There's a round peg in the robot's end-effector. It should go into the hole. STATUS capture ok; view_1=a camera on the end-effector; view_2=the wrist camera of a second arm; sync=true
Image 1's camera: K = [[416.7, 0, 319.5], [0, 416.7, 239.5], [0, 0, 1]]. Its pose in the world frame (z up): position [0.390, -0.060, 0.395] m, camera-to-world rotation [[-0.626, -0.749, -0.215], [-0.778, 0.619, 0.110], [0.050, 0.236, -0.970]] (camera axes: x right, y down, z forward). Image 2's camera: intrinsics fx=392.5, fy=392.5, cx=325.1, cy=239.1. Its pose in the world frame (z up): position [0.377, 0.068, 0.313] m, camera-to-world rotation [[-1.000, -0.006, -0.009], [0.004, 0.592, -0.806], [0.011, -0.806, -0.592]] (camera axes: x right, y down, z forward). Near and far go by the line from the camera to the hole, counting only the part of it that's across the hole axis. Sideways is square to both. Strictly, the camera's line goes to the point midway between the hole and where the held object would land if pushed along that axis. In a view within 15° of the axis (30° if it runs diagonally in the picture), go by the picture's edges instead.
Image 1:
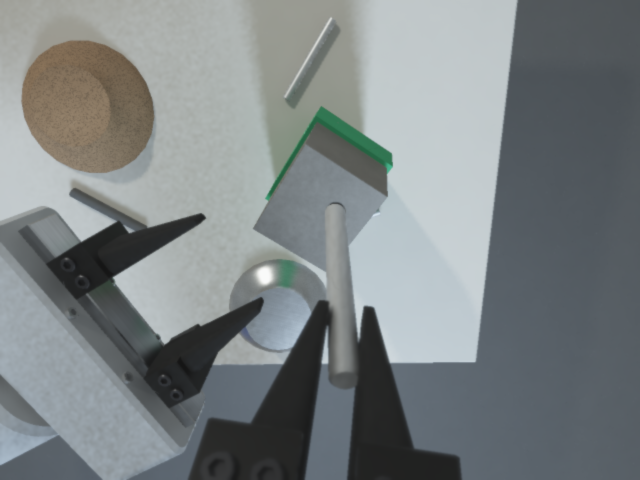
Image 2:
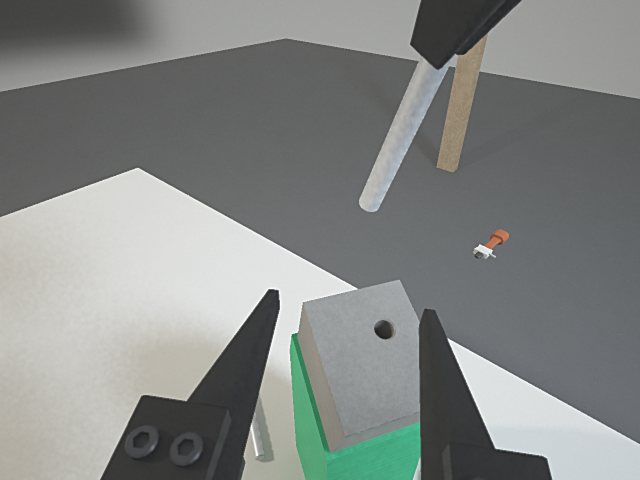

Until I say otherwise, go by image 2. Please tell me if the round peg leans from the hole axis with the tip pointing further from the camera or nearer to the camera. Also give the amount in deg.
6.3 degrees nearer
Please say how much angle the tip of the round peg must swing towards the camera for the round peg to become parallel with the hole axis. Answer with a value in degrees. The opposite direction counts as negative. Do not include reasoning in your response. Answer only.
-6.3
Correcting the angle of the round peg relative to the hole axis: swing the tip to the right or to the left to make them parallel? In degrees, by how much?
4.7 degrees right
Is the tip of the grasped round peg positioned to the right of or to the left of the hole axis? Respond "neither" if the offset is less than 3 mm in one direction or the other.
Left
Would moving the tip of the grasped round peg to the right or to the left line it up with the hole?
Right
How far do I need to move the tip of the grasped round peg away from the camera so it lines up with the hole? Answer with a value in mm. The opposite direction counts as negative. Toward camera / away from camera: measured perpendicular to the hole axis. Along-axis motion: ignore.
-12
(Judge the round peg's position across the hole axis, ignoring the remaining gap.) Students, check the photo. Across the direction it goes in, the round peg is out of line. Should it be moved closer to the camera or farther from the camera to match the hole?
Closer
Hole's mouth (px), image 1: (335, 210)
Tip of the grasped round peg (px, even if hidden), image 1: (334, 211)
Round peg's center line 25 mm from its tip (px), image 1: (337, 248)
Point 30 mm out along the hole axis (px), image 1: (329, 238)
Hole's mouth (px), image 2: (384, 328)
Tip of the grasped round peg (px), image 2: (368, 205)
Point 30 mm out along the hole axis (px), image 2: (402, 298)
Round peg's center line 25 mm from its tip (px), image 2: (393, 151)
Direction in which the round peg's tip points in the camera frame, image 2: [-0.23, 0.62, 0.75]
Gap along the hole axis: 59 mm
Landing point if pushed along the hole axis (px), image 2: (343, 284)
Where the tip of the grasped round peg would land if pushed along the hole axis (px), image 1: (346, 160)
